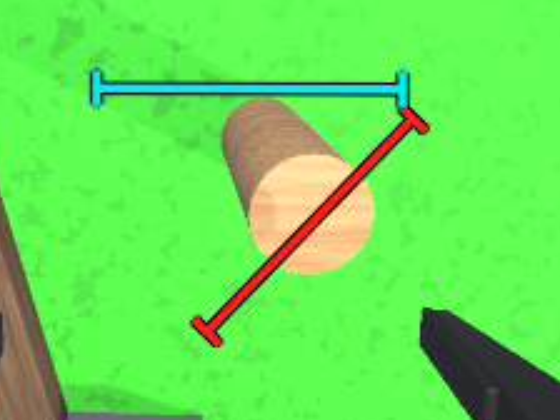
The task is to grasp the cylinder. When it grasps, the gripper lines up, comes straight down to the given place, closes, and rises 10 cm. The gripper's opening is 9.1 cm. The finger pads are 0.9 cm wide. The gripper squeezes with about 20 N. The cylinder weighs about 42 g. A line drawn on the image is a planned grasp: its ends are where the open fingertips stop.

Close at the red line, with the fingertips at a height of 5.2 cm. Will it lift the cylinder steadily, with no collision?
No
